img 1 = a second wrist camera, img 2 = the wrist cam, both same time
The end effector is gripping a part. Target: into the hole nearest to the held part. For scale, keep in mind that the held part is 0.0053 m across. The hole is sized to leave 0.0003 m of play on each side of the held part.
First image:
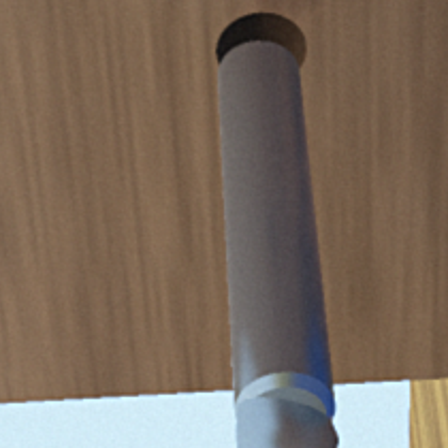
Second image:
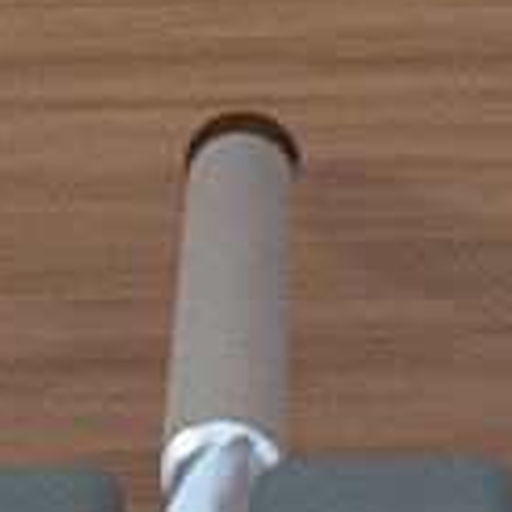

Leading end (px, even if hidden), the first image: (258, 70)
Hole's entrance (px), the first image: (261, 50)
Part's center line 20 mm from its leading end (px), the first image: (274, 272)
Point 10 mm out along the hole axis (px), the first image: (268, 141)
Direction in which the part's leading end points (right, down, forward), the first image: [-0.03, -0.60, 0.80]
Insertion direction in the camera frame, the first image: [-0.03, -0.60, 0.80]
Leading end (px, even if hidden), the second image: (241, 176)
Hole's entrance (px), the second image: (242, 163)
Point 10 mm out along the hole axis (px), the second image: (237, 247)
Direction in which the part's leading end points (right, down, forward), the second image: [-0.01, -0.40, 0.92]
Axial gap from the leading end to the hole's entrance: 2.3 mm
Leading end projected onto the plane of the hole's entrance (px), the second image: (242, 158)
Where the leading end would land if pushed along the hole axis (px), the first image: (256, 50)
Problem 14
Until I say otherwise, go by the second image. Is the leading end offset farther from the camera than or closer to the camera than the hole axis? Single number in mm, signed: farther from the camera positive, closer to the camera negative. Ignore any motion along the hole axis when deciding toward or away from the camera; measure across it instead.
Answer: -0.3
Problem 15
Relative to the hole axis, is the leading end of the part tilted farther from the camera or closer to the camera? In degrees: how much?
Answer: 0 degrees
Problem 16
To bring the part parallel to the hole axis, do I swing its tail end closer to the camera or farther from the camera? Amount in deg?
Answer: 0 degrees
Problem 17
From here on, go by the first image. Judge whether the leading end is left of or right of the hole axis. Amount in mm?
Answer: 0.3 mm left
